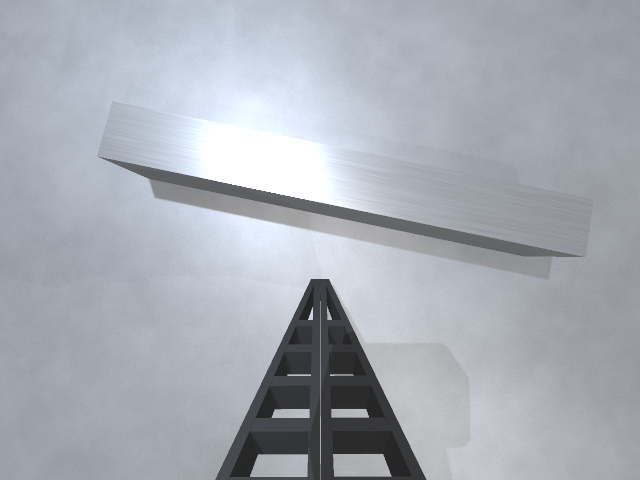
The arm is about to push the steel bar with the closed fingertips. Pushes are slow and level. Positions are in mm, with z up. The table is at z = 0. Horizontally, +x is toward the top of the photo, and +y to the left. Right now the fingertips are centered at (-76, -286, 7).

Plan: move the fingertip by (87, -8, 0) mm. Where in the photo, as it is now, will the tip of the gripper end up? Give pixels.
(334, 128)

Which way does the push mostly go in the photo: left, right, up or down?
up

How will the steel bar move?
It slides, and turns clockwise by about 20° (seen from above).
